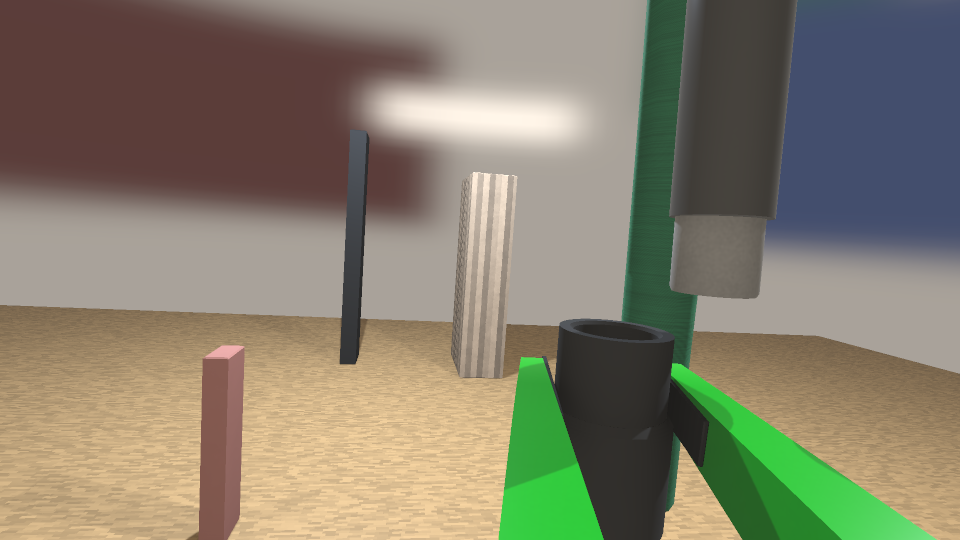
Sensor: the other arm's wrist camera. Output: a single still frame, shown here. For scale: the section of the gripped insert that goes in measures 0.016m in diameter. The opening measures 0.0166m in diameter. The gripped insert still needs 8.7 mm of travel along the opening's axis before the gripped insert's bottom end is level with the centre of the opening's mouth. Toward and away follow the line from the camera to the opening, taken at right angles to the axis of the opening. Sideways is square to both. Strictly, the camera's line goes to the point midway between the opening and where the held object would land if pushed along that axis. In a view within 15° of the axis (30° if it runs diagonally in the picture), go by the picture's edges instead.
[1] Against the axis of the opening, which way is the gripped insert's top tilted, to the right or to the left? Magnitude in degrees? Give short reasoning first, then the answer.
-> Leading end at (712, 293)
50 mm back along its center line: (736, 30)
If it were straight, that would be at (741, 29)
The difference has a component of 4.8 px to the left
At about 5.97 px/mm, that's 4.8 / 5.97 = 0.8 mm
Its top leans asin(0.8 / 50) = 1° that way, so its leading end points to the right
Final answer: 1° left
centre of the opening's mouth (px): (615, 329)
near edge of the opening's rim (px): (610, 337)
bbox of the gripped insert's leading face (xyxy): [671, 288, 756, 298]
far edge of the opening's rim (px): (619, 323)
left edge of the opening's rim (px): (574, 324)
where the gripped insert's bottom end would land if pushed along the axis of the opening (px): (707, 336)
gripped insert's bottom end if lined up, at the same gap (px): (619, 286)
